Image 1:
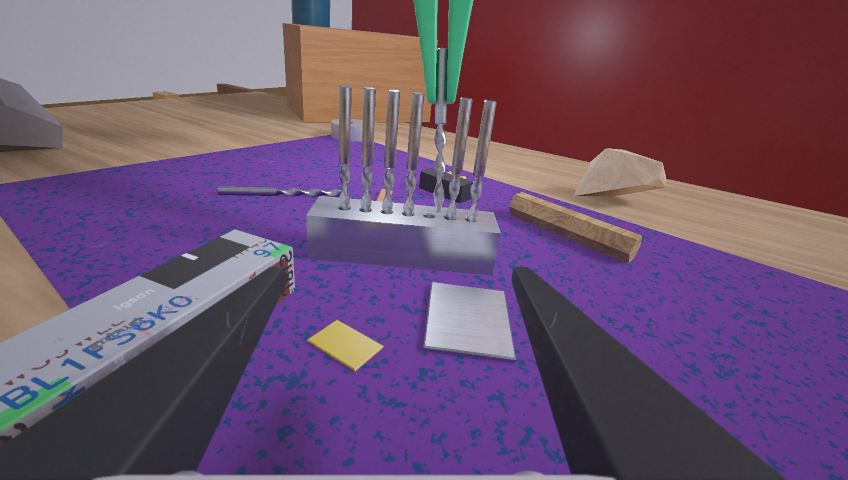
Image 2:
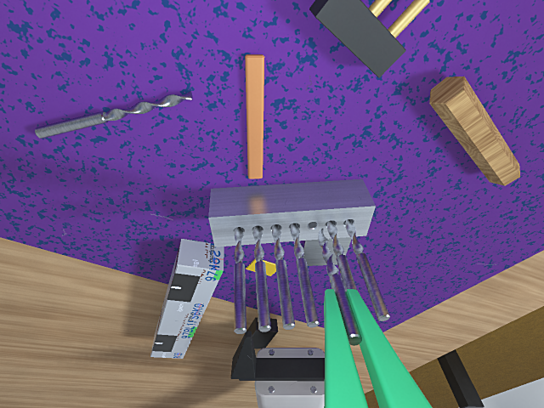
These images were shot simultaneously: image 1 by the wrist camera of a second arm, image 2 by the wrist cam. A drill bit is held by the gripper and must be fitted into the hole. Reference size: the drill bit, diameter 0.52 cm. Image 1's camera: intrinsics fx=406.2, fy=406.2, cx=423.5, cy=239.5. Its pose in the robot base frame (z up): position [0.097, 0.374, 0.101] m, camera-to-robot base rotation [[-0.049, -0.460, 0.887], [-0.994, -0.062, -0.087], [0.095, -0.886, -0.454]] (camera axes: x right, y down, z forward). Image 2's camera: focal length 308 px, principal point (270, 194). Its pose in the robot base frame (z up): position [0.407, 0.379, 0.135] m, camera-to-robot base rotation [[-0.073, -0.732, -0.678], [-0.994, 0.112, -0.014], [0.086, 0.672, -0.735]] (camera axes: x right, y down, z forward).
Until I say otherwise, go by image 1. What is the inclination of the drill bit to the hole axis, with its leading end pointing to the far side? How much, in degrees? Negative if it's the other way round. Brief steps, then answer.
If it were straight, the drill bit would be seen about 67° from end-on
It's seen about 87° from end-on
Its tail end leans 87 - 67 = 20° to the far side, so its leading end points to the near side
=> -20
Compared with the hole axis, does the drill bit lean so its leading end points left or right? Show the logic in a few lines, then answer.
Leading end at (438, 212)
50 mm back along its center line: (441, 103)
If it were straight, that would be at (451, 103)
The difference has a component of 10.8 px left
At about 2.27 px/mm, that's 10.8 / 2.27 = 4.8 mm
Its tail end leans asin(4.8 / 50) = 6° that way, so its leading end points right
=> Right
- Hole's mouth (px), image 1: (429, 215)
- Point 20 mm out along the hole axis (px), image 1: (433, 176)
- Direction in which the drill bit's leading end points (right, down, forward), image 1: [-0.02, 0.99, 0.12]
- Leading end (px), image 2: (320, 231)
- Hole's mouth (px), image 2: (312, 225)
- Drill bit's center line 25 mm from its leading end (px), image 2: (328, 257)
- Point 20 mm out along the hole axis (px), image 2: (320, 255)
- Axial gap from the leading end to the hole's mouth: 3.1 mm
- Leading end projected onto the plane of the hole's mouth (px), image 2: (319, 227)
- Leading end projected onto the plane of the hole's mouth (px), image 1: (437, 218)
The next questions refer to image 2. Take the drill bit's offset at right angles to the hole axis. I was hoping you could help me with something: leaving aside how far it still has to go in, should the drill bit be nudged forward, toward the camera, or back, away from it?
forward
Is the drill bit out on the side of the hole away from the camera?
Yes
